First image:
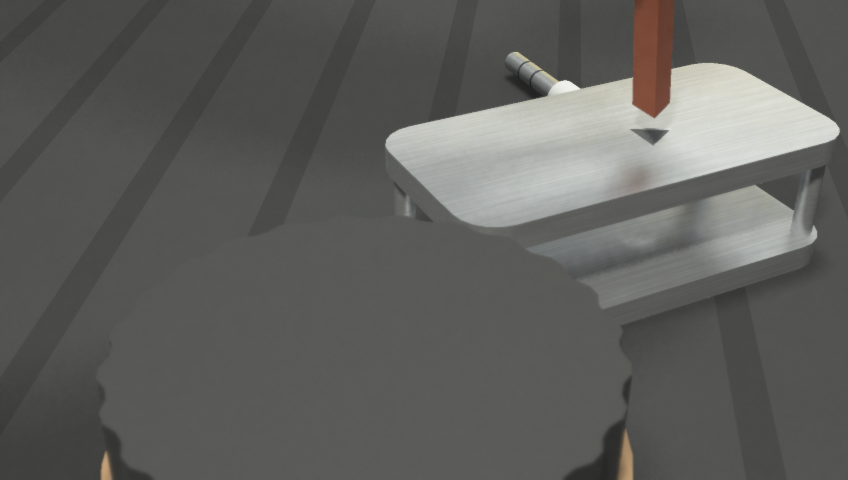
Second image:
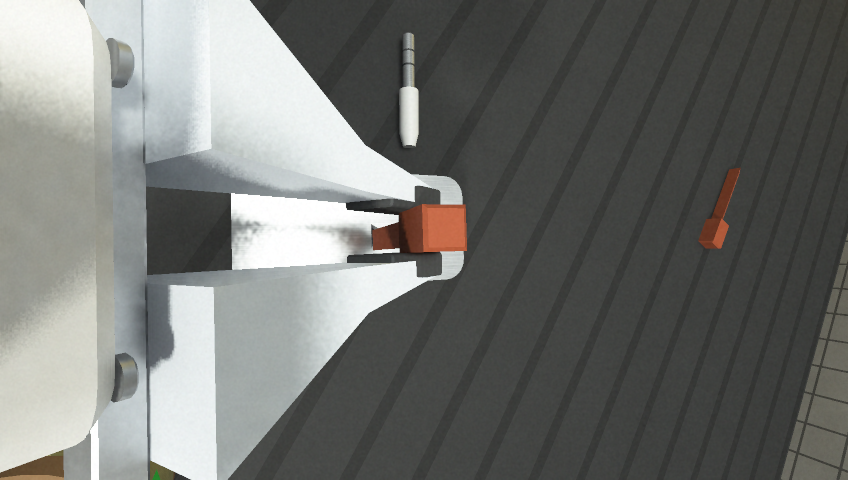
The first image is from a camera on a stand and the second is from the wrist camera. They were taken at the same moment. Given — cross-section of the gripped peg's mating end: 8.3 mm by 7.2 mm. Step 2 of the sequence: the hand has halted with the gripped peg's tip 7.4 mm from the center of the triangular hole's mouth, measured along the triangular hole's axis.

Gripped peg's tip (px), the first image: (652, 109)
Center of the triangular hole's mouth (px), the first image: (650, 133)
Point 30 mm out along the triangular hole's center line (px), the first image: (665, 7)
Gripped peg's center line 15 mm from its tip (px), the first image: (654, 46)
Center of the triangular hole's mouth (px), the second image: (377, 235)
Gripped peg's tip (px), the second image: (378, 240)
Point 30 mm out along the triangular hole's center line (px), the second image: (402, 233)
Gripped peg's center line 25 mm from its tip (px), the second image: (393, 237)
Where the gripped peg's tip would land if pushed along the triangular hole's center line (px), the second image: (373, 240)
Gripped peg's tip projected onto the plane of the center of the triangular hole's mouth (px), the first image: (648, 139)
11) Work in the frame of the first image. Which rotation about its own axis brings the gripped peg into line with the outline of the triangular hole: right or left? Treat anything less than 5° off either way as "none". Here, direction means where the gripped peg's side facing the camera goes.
none
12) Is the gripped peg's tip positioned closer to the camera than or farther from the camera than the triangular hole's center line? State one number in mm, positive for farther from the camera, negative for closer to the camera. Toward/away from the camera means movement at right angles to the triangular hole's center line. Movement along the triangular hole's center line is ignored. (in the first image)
-2.9
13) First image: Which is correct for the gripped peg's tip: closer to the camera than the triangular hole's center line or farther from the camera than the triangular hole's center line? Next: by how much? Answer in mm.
2.9 mm closer
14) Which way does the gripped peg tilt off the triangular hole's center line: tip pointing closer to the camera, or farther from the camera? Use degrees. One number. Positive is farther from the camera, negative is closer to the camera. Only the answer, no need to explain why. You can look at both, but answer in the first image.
2
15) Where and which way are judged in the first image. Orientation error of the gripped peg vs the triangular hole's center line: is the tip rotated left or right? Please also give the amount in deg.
4° right
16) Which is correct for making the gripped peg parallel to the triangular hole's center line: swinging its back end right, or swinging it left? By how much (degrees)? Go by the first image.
4° right
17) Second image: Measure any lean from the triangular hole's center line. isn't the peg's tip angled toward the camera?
no
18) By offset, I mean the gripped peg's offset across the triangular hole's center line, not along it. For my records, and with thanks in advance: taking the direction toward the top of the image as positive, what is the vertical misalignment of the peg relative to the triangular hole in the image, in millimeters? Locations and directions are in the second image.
-2.0 mm
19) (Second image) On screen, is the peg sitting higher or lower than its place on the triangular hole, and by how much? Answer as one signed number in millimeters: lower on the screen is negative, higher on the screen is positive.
-2.0 mm
